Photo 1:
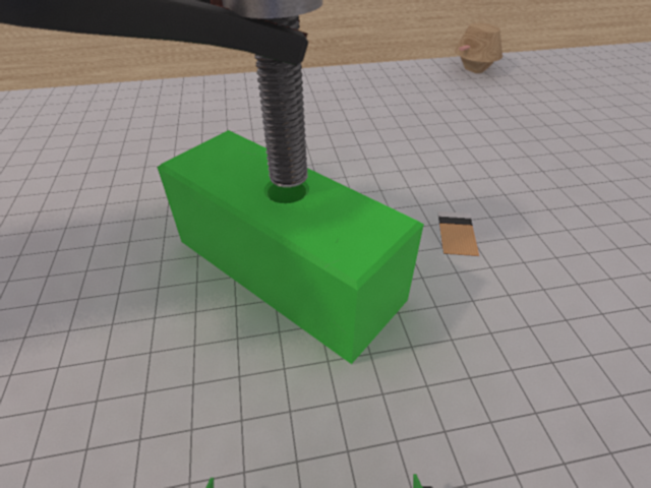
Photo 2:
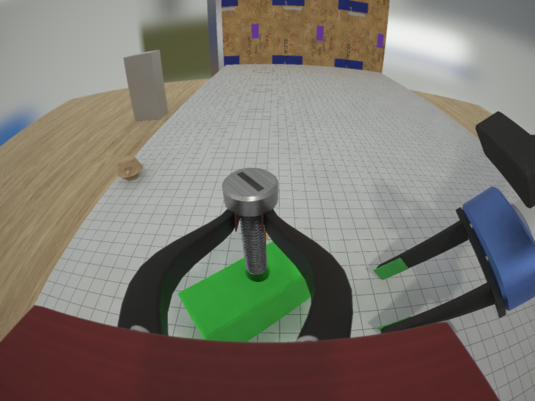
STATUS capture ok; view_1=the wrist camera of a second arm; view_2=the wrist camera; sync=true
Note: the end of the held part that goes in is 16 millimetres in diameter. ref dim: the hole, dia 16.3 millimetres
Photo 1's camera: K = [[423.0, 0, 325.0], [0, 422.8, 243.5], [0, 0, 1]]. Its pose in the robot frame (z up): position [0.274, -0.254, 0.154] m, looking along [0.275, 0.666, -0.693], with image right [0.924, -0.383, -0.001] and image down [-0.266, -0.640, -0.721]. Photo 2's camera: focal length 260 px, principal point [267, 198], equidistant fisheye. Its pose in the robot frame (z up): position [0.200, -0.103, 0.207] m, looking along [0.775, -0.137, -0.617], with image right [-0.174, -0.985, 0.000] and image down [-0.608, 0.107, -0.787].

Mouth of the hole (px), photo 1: [286, 189]
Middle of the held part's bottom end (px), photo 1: [288, 177]
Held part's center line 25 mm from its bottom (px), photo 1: [283, 120]
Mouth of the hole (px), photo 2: [258, 272]
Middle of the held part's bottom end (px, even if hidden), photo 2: [256, 266]
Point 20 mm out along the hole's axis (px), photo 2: [257, 255]
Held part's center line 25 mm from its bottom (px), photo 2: [254, 244]
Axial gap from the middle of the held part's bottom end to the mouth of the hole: 5.0 mm
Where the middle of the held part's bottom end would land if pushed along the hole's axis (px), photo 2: [256, 270]
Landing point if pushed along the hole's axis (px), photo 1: [289, 187]

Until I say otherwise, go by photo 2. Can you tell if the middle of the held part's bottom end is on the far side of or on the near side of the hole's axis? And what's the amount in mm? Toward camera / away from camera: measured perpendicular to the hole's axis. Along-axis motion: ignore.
Far side, 1.4 mm

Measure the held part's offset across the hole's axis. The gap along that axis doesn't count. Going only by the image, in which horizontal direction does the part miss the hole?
Leftward
